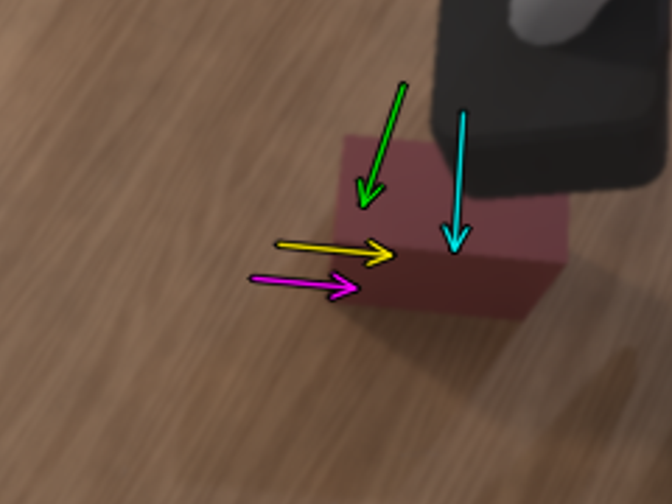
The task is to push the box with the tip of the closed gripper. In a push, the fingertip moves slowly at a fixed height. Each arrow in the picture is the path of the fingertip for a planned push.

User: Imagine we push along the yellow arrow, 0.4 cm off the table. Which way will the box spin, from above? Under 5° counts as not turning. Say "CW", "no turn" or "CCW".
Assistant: no turn
